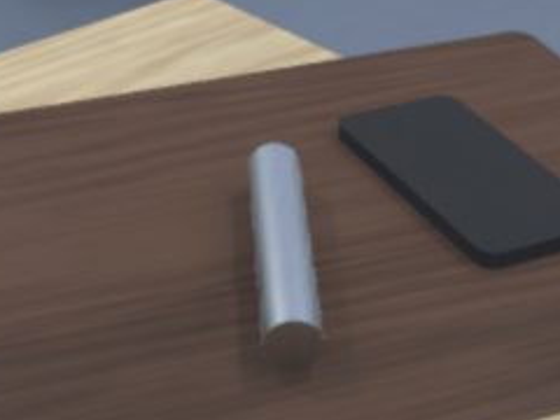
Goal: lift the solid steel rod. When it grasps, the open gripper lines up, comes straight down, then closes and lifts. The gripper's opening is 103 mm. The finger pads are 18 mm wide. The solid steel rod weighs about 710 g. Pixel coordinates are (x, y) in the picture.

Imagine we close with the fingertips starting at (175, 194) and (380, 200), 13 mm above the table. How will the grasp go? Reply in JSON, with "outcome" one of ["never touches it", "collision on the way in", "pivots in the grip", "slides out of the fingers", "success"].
{"outcome": "pivots in the grip"}
